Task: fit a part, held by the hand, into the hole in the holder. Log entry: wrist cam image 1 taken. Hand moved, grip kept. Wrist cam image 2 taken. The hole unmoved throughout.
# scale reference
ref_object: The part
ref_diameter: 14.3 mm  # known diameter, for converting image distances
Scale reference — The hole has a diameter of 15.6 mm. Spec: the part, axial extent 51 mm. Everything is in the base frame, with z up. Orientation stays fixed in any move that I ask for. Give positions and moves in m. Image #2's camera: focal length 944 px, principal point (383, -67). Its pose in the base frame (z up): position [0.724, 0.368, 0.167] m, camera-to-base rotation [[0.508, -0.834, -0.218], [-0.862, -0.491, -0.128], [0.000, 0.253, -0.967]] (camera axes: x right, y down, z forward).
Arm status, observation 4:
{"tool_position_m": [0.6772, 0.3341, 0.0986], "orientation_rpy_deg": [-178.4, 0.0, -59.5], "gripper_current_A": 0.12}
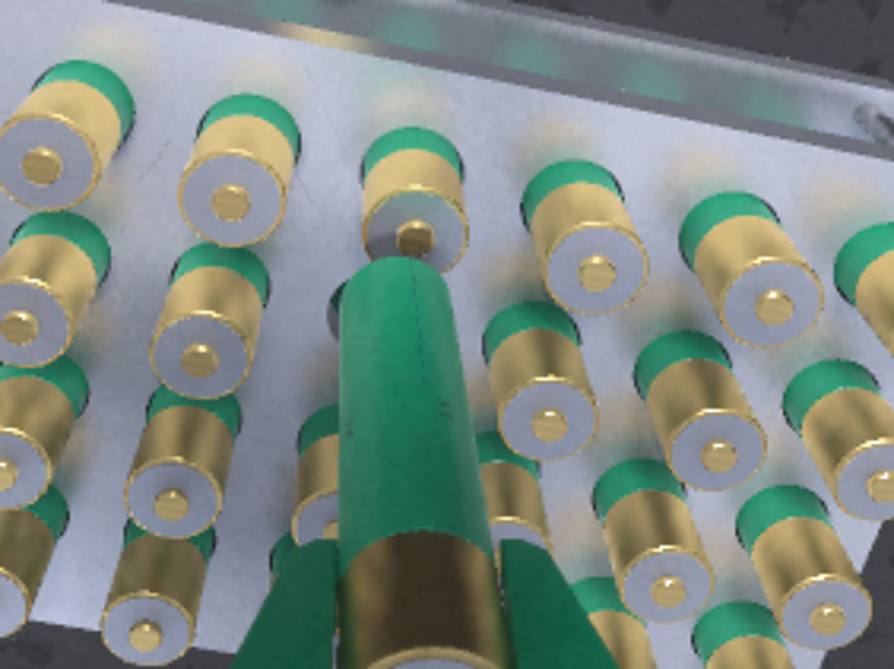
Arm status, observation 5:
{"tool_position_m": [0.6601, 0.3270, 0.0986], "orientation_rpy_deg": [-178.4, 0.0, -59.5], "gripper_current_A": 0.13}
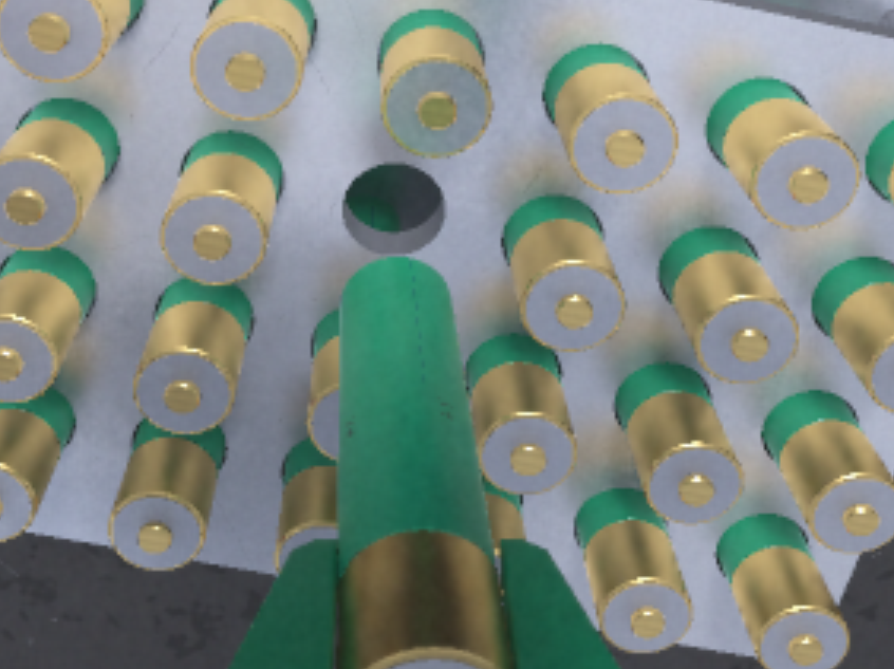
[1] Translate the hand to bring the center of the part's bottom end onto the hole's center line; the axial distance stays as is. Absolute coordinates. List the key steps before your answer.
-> Now at [0.6601, 0.3270, 0.0986]
Move by [0.0002, 0.0001, 0.0000]
x: 0.6601 + 0.0002 = 0.6603
y: 0.3270 + 0.0001 = 0.3271
z: 0.0986 + 0.0000 = 0.0986
=> [0.6603, 0.3271, 0.0986]
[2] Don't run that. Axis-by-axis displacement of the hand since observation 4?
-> [-0.0171, -0.0071, 0.0000]
